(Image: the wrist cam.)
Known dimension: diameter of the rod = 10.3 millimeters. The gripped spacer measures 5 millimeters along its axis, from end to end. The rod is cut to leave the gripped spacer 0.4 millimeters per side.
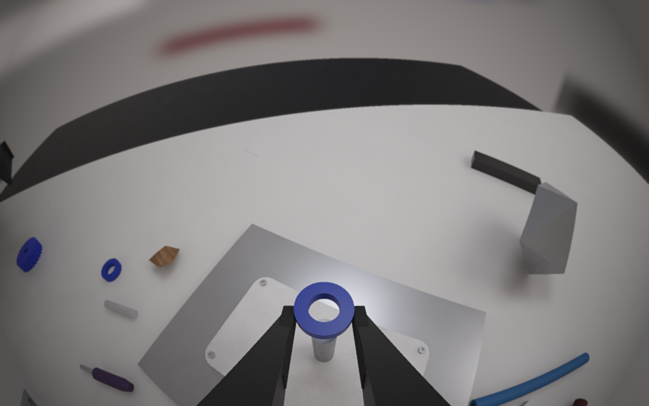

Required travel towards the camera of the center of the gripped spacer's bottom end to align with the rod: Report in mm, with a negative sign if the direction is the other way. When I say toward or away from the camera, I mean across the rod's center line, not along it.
4.7
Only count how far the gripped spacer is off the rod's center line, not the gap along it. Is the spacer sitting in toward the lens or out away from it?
out
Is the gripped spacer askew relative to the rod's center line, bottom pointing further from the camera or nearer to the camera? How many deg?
Nearer, 2 deg
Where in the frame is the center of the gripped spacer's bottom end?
[324, 312]
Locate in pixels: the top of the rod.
[324, 331]
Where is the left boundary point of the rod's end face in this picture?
[310, 330]
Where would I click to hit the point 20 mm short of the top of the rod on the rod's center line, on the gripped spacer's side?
[324, 312]
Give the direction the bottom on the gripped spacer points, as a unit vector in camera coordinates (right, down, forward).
[0.00, 0.75, 0.67]
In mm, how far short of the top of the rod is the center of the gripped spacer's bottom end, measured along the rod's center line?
7.9 mm
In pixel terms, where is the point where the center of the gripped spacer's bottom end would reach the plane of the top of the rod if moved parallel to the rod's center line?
[324, 319]
